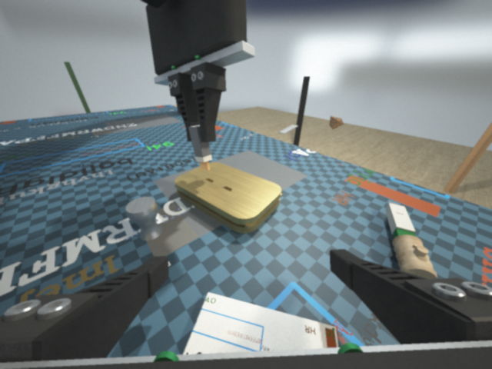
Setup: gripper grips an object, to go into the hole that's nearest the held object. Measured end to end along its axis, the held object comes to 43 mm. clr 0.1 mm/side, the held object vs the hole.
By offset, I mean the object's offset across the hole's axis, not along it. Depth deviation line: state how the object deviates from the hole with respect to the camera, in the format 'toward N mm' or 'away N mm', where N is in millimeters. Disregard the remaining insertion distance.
away 4.2 mm
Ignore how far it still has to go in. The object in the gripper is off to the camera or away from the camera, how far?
Away from the camera, 4.2 mm.
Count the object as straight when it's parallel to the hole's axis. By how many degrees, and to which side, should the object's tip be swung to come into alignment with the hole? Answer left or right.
5 degrees, left
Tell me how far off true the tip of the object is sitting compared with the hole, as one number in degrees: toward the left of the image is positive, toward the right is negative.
-5°
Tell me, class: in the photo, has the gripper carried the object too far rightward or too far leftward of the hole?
It has carried it too far leftward.
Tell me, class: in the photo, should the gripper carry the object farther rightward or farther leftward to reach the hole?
It should carry it farther rightward.
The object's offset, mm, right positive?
-2.3 mm
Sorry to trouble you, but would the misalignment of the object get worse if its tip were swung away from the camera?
No
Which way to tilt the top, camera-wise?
Toward the camera.
